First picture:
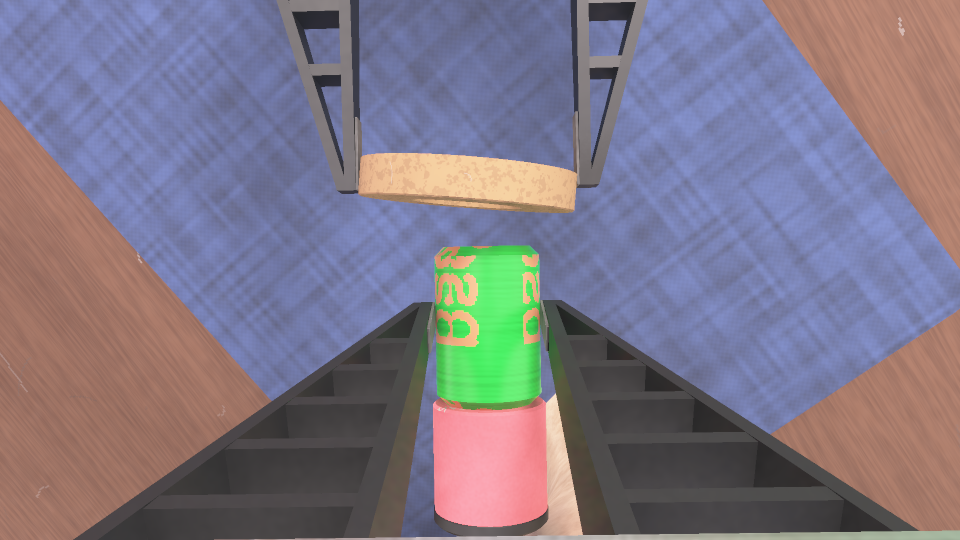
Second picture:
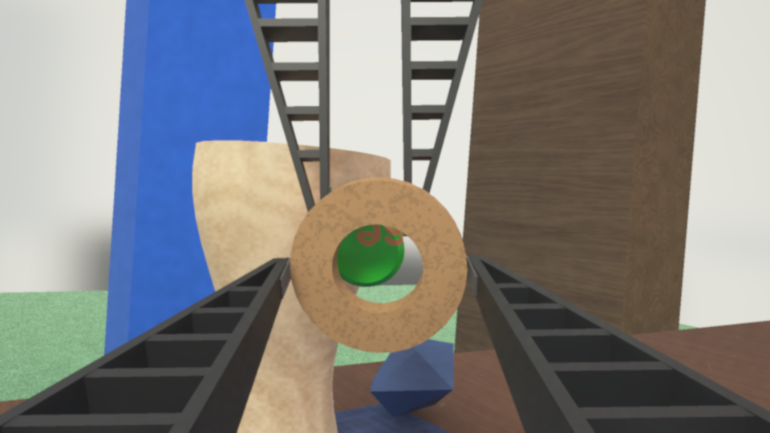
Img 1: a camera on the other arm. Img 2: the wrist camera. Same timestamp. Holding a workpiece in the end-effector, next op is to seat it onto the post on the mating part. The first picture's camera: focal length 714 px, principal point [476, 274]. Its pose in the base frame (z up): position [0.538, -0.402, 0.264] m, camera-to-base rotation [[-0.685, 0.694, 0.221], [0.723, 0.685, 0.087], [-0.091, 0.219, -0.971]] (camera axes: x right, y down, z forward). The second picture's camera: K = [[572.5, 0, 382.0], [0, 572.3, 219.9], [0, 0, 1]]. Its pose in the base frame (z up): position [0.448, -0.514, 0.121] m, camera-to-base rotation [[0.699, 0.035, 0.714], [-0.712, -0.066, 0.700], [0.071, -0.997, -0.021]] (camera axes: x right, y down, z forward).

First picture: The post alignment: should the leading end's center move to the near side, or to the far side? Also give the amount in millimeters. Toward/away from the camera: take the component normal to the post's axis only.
near side, 0.2 mm
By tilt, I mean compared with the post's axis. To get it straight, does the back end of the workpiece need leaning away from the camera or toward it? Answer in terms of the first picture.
Away from the camera
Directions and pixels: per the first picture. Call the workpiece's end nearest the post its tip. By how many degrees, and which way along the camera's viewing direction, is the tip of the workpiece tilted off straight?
2° away from the camera
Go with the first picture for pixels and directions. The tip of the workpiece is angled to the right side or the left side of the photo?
It is angled to the left side.
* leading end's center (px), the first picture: [466, 204]
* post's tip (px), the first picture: [486, 246]
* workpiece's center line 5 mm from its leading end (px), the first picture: [468, 181]
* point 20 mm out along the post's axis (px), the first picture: [484, 156]
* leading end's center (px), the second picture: [380, 261]
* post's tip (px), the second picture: [365, 252]
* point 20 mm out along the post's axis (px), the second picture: [363, 272]
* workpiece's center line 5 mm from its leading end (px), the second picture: [378, 266]
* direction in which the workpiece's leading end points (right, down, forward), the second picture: [0.09, -0.18, 0.98]
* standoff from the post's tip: 9.5 mm
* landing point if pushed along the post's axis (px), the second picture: [380, 252]
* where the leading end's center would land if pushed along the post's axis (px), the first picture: [467, 246]
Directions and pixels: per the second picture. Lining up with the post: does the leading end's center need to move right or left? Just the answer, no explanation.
left
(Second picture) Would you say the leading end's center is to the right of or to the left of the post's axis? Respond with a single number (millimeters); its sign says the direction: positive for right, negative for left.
4.3
